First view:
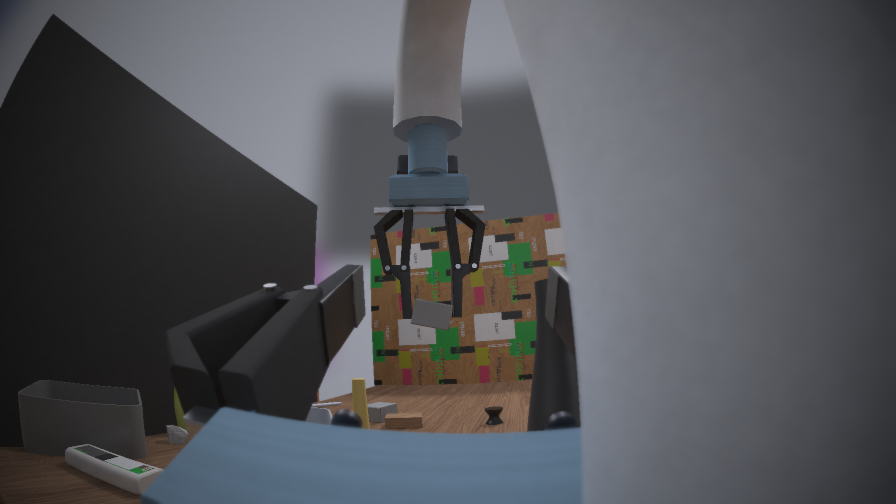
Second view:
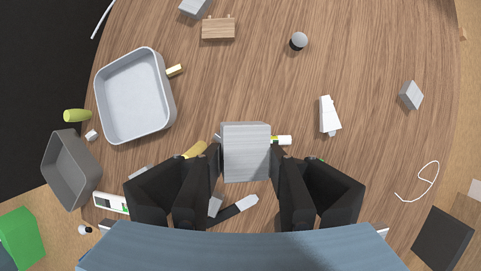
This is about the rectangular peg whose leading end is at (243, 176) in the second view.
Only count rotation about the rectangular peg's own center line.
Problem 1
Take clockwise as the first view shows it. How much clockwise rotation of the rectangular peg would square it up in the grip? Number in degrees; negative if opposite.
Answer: -12
